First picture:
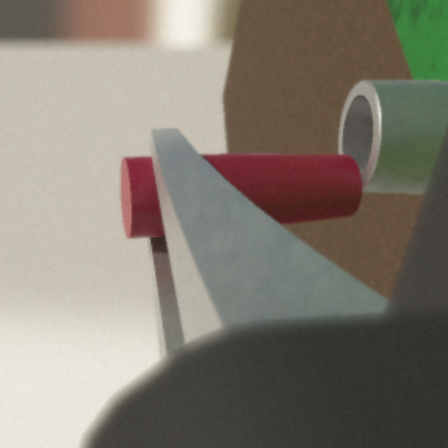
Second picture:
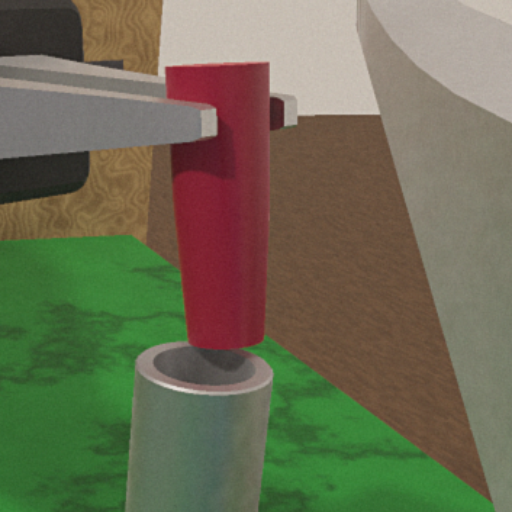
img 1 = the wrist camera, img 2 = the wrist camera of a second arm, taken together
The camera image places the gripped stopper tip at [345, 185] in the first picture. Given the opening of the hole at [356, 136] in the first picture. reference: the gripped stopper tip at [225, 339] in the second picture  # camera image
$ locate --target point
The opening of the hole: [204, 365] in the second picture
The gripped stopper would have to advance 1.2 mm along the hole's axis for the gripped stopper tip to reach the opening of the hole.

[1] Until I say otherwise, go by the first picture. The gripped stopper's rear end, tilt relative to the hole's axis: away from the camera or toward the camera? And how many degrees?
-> Toward, 8 deg
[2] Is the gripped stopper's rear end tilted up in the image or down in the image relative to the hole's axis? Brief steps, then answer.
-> Tip at [345, 185]
30 mm back along its center line: [200, 193]
If it were straight, that would be at [197, 181]
The difference has a component of 11.0 px down in the image
At about 4.78 px/mm, that's 11.0 / 4.78 = 2.3 mm
Its rear end leans asin(2.3 / 30) = 4° that way, so its tip points up in the image
Answer: Down
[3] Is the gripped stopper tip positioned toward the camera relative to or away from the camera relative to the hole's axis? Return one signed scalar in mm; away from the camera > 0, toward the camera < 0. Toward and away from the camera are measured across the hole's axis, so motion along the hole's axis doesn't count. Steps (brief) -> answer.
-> The first picture: tip at [345, 185], hole at [356, 136]
The second picture: tip at [225, 339], hole at [204, 365]
Let g be the gap along the axis, d the offset away from the first picture's camera, and s the offset downward in the first picture
s ≈ 10.1 mm
In the first picture it looks 1.4 mm out along the axis: 0.94 g + 0.33 d - 0.01 s = 1.4
In the second picture it looks 3.2 mm across the axis (right is positive): 0.98 d + 0.21 s = 3.2
Solving: g = 1.2 mm, d = 1.1 mm
Answer: 1.1
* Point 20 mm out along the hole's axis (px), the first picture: [254, 134]
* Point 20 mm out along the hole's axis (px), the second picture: [215, 246]
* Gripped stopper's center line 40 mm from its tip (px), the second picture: [218, 99]
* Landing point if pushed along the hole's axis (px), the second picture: [225, 346]
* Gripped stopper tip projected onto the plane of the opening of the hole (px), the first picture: [351, 185]
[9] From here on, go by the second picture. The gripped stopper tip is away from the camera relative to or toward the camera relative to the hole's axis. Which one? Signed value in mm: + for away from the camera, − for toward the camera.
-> 9.6
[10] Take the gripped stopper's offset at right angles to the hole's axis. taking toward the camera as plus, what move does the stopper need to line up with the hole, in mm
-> +9.6 mm
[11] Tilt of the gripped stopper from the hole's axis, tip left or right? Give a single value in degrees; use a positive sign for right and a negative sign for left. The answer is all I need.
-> 7
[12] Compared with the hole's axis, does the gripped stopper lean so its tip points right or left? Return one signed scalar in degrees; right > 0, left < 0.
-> 7
